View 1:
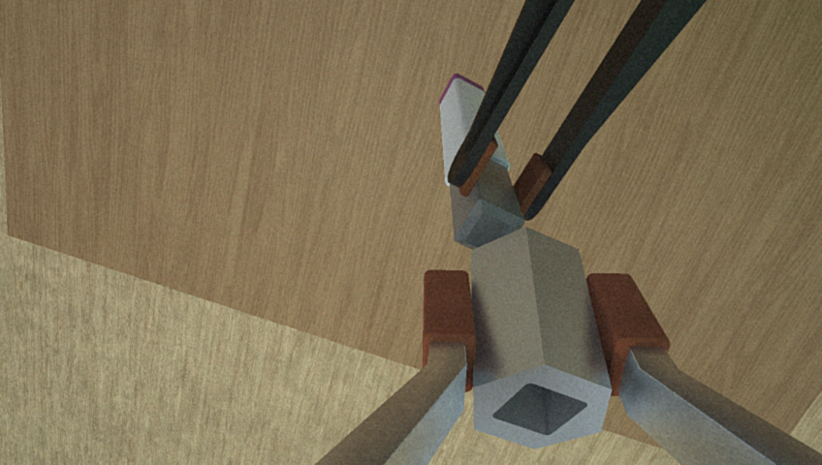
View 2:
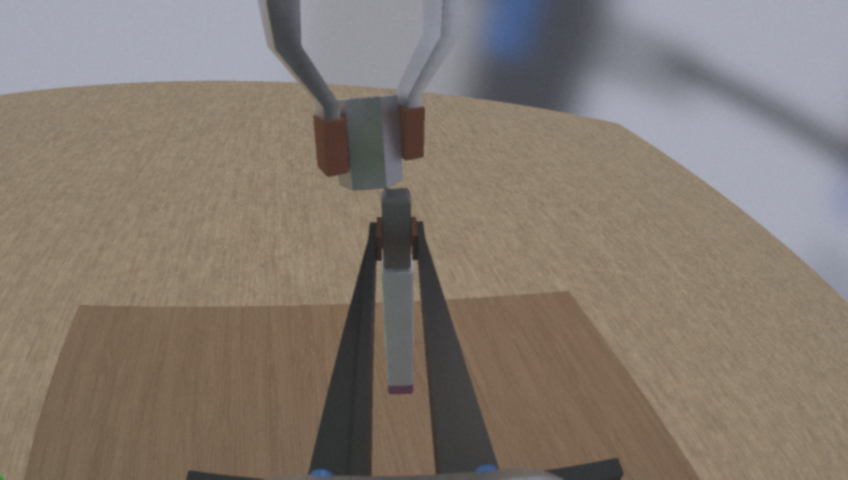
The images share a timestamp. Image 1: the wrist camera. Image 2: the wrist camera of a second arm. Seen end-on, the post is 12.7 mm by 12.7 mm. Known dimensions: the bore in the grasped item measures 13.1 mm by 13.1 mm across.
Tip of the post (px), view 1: (489, 234)
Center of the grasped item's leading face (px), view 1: (522, 271)
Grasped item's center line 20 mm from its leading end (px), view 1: (530, 337)
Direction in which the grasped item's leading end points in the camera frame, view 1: [0.07, -0.65, 0.76]
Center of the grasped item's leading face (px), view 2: (371, 183)
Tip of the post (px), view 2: (396, 192)
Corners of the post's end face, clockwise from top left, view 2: (384, 187), (407, 187), (408, 197), (383, 198)
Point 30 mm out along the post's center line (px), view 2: (395, 125)
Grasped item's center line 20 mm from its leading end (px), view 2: (367, 137)
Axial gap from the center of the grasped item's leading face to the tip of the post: 3.0 mm
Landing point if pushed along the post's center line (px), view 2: (371, 189)
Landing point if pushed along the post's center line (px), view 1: (520, 264)
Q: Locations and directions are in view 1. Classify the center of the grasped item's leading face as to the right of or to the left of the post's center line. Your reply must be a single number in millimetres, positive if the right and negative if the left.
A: 5.4
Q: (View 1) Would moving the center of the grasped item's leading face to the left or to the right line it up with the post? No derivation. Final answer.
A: Left
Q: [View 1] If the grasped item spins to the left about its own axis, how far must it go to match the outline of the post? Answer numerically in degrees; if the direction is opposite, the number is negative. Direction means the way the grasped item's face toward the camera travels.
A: -1.1
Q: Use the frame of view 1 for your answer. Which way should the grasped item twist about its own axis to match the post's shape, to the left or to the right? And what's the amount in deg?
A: 1.1° right
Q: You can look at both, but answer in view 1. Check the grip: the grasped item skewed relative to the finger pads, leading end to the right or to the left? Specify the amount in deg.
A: 2.4° right
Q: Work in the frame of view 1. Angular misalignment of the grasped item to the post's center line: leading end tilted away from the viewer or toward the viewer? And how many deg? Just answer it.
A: 11.0° toward
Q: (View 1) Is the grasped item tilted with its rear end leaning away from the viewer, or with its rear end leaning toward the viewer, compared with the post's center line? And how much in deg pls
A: 11.0° away
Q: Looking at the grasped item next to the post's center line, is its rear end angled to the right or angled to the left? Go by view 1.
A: Left
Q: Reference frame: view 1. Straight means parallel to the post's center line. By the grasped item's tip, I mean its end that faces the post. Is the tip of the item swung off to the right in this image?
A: Yes.
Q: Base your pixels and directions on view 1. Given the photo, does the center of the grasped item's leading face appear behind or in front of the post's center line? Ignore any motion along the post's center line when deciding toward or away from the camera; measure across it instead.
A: Behind
